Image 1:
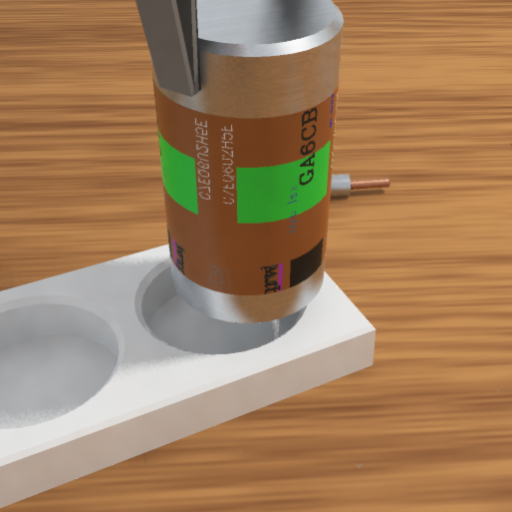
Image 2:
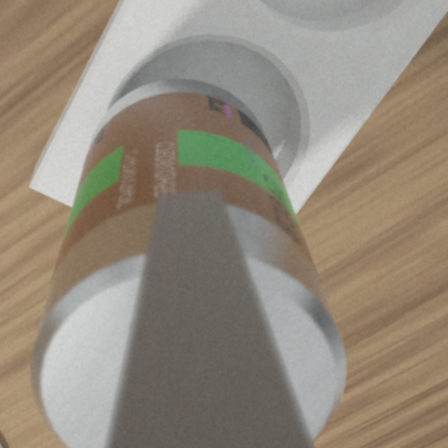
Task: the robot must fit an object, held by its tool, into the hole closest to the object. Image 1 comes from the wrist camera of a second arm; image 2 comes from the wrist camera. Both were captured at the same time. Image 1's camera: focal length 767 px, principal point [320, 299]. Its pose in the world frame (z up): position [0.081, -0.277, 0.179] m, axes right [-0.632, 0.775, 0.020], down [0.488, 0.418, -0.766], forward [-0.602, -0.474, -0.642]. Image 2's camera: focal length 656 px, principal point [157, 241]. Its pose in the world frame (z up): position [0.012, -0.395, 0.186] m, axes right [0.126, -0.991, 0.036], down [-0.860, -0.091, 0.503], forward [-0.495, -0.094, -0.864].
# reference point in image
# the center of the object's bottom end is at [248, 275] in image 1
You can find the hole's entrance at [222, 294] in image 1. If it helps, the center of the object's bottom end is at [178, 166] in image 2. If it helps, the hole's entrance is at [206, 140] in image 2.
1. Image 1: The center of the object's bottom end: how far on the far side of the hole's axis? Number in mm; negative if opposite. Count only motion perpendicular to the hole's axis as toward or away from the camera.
-2.2
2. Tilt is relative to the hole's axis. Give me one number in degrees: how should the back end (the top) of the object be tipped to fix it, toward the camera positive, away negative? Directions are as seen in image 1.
-2°
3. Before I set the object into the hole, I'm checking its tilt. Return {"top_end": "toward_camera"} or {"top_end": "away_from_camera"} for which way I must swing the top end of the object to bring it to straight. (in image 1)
{"top_end": "away_from_camera"}
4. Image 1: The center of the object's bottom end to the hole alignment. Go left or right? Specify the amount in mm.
Left, 8.9 mm
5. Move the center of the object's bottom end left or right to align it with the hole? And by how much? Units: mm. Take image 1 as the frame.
Left, 8.9 mm
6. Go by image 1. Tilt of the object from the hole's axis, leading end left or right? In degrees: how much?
Left, 2°
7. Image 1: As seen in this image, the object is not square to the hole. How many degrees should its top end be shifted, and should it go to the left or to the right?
2 degrees, to the left
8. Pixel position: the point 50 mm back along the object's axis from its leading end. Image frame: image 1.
[247, 137]
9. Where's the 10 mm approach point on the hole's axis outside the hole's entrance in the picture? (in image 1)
[220, 270]
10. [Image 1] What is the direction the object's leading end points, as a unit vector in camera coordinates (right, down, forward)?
[-0.06, 0.74, 0.67]
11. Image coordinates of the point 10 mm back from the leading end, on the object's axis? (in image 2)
[179, 182]
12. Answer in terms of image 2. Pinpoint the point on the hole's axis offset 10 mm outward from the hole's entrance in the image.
[210, 154]
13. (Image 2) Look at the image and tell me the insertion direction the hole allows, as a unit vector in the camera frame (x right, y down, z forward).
[-0.04, -0.50, 0.86]
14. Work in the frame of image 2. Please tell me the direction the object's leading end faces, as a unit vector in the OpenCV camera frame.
[0.01, -0.50, 0.87]
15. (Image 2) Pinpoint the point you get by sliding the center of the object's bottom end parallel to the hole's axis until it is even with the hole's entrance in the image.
[176, 153]
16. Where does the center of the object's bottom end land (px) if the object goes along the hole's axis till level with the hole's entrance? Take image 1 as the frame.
[249, 296]
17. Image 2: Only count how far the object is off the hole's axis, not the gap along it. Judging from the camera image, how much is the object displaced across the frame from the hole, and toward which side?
8.9 mm toward the left
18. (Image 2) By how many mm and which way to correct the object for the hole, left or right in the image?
8.9 mm right
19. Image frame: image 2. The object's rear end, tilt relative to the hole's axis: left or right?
Left
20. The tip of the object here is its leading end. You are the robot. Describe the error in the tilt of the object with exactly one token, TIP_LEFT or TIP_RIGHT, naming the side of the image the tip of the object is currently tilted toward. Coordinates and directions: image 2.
TIP_RIGHT
